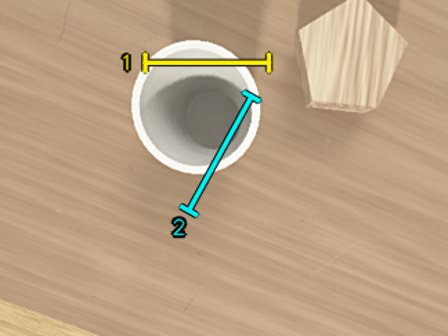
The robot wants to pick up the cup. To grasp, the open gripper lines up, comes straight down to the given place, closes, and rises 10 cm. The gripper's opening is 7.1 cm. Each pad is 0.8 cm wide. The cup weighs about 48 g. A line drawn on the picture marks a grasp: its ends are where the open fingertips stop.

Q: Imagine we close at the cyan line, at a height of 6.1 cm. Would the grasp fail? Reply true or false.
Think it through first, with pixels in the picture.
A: Open fingertips: (188, 210) and (251, 96)
Way in: a finger hits the cup at (247, 87).
Answer: true
